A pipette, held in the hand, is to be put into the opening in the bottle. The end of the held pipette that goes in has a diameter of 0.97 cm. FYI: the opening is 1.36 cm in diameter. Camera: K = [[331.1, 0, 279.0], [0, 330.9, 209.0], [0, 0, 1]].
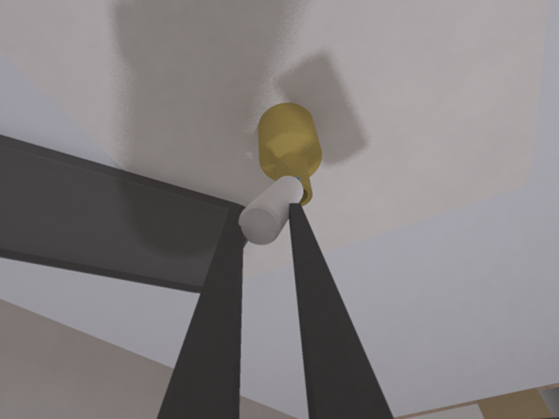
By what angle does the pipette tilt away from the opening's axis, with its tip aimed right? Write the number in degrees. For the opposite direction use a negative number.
11
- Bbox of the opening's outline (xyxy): [284, 187, 307, 204]
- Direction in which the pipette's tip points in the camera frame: [0.21, -0.27, 0.94]
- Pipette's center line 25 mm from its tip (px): (290, 188)
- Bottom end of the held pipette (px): (298, 178)
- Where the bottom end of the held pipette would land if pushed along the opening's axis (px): (297, 176)
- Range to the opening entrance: 19.5 cm
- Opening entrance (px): (296, 195)
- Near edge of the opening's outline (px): (294, 187)

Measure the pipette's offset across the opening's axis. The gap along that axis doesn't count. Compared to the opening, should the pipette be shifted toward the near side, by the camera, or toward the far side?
Toward the far side, 14 mm.
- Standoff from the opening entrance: 2 mm

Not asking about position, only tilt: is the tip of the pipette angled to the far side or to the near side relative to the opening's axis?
Far side

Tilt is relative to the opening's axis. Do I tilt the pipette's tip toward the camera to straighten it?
Yes.

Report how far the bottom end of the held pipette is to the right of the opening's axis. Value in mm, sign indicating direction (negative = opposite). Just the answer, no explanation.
3

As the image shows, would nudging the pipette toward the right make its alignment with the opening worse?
Yes
